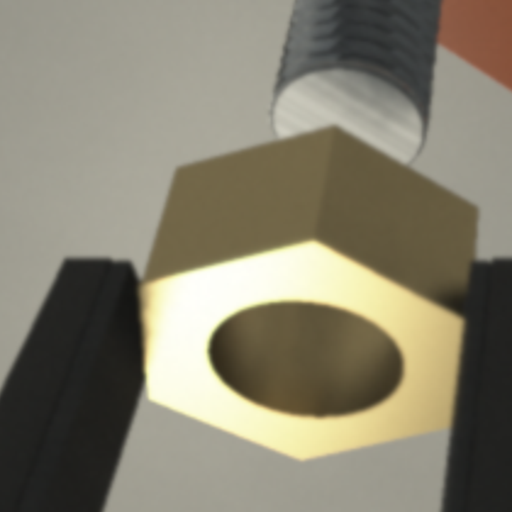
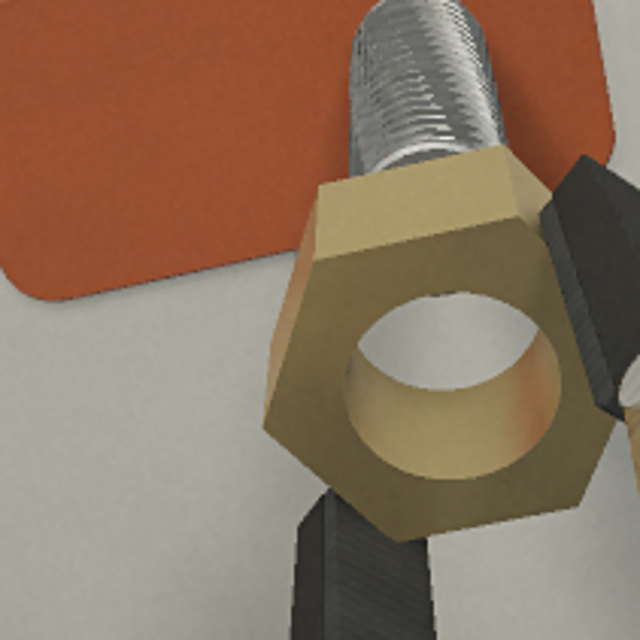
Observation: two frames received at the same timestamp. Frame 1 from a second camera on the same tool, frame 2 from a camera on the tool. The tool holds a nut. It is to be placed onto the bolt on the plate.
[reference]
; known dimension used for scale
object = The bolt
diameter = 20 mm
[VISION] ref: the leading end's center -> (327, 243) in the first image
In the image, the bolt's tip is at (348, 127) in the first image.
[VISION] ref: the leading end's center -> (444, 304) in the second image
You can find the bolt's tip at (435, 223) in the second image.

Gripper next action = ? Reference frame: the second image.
It's lined up and straight, so guide it straight on.
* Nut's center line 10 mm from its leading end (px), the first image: (315, 310)
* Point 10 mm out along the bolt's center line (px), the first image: (338, 183)
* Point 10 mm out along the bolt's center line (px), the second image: (439, 262)
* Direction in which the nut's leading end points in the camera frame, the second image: [0.00, -0.52, 0.86]
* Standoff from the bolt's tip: 19.8 mm
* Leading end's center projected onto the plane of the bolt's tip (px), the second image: (436, 223)
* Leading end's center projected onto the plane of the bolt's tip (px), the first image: (347, 127)
